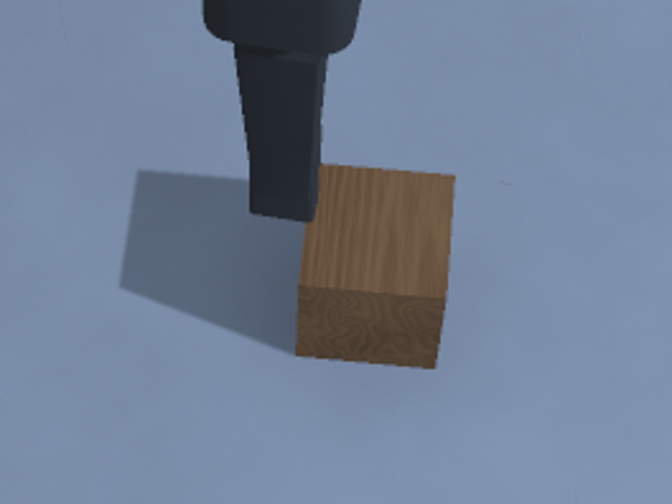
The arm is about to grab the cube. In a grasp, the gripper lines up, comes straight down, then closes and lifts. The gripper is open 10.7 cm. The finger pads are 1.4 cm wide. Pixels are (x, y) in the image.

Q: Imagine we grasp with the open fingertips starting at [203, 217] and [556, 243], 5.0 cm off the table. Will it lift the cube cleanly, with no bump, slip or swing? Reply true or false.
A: false
